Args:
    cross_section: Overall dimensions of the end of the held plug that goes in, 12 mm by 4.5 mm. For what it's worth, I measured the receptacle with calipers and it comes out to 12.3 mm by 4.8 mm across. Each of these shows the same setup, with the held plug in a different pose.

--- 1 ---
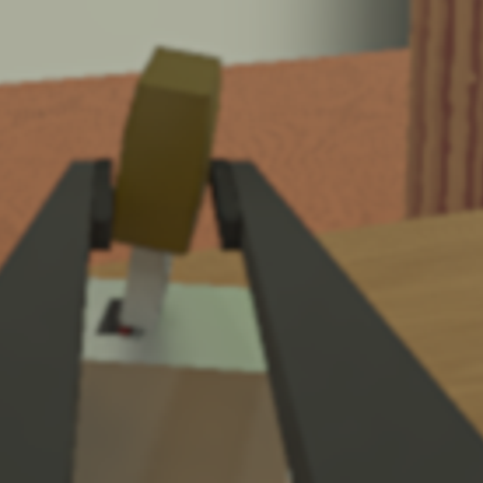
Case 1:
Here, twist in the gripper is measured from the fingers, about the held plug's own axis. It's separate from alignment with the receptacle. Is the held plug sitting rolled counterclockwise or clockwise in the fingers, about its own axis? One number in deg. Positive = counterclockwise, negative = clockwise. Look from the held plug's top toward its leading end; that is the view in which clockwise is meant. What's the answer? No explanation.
-10

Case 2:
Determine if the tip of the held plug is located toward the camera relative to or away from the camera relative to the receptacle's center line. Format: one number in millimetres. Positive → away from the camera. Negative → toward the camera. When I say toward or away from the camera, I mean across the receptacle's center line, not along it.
1.2

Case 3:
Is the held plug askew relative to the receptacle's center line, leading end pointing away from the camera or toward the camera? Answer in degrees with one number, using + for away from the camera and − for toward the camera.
7
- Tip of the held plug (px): [144, 306]
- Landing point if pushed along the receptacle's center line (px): [144, 313]

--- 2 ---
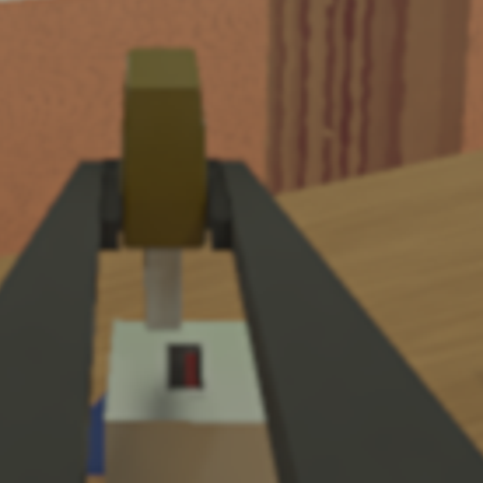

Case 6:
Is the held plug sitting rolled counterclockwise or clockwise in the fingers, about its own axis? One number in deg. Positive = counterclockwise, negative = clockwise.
0

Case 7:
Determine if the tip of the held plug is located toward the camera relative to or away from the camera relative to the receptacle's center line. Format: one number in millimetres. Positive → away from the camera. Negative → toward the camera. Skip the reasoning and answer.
2.4

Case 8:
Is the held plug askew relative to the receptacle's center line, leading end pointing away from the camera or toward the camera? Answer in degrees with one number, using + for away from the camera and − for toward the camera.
2
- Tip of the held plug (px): [162, 307]
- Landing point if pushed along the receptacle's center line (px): [162, 356]

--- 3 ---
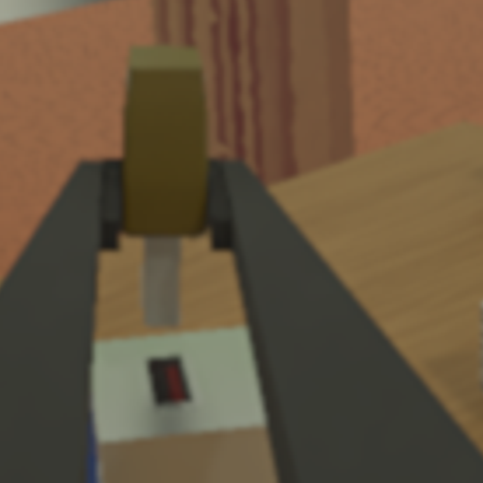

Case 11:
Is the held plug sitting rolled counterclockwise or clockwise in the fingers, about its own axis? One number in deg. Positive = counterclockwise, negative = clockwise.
0

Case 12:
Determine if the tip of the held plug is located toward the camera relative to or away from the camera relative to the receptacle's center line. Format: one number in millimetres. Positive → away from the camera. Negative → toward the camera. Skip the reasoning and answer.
3.5

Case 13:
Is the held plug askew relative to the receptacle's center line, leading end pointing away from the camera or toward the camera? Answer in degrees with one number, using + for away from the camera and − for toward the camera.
-4
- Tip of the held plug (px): [160, 308]
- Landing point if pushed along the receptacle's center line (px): [164, 366]

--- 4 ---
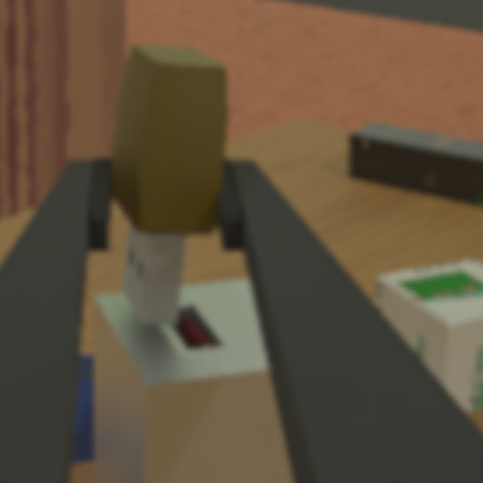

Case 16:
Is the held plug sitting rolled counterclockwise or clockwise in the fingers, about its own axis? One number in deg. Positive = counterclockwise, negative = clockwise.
12

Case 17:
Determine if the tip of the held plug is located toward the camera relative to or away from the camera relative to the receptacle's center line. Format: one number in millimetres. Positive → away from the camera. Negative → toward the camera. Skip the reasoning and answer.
1.6

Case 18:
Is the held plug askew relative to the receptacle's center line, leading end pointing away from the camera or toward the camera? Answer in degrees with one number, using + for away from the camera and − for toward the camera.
-6
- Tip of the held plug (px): [148, 308]
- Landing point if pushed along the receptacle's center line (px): [148, 320]

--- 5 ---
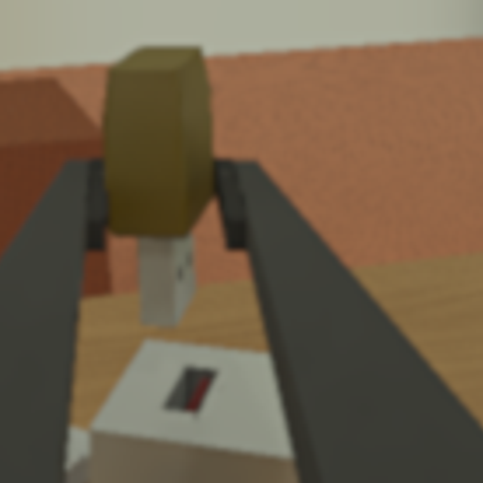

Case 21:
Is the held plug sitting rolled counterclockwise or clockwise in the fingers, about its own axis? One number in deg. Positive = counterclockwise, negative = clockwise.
-15

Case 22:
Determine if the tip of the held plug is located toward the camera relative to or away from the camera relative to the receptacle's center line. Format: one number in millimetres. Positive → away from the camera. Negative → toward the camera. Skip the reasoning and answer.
0.7

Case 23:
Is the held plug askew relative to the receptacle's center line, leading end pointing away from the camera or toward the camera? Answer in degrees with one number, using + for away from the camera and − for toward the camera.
-2
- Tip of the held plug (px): [169, 308]
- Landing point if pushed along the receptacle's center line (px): [169, 386]

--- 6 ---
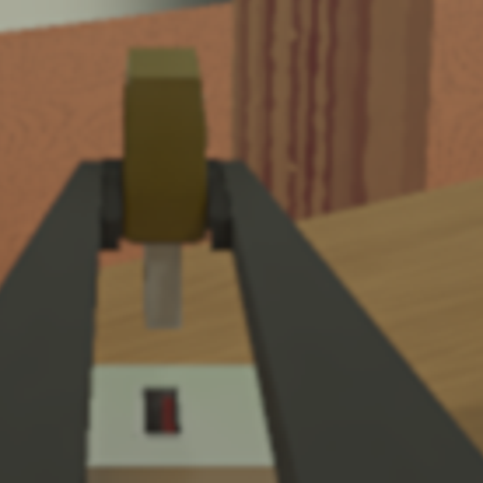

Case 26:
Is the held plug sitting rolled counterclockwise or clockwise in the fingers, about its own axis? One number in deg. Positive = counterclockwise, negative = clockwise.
0

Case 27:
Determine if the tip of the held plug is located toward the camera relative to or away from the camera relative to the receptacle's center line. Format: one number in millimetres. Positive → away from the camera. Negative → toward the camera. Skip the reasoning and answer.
0.0

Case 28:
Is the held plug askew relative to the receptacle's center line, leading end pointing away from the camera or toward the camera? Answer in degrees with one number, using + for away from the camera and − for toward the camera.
0
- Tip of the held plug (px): [161, 308]
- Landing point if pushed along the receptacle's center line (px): [161, 410]

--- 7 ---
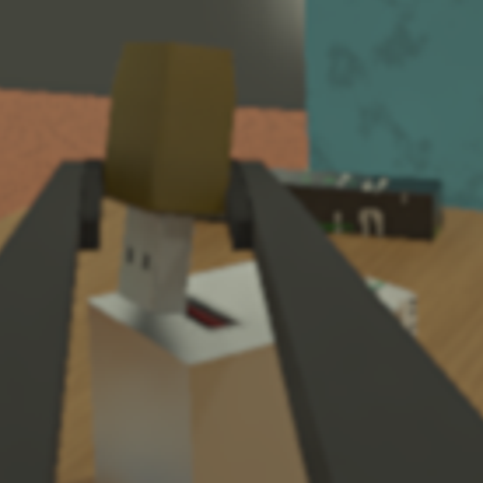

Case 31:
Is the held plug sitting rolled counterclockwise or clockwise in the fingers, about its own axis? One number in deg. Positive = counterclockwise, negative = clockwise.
21

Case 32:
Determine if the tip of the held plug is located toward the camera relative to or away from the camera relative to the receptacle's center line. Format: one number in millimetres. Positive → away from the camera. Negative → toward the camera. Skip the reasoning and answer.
-1.7

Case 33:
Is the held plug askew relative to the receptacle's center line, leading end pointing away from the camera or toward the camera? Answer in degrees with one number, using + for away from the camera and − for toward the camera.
-11
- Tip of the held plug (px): [150, 305]
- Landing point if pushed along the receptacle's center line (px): [150, 319]

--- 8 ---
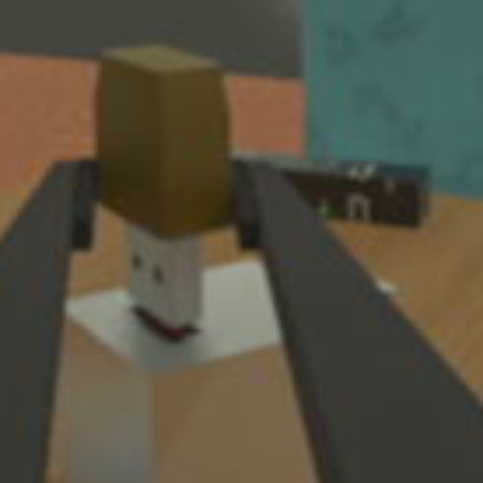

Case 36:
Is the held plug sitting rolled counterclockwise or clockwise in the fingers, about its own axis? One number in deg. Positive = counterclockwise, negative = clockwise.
29

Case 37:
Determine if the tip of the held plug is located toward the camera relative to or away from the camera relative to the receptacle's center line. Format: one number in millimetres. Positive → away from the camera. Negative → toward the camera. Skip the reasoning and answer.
0.1

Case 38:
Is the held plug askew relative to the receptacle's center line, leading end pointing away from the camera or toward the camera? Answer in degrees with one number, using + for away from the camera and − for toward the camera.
0
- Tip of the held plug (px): [163, 308]
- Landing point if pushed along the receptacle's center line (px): [164, 320]
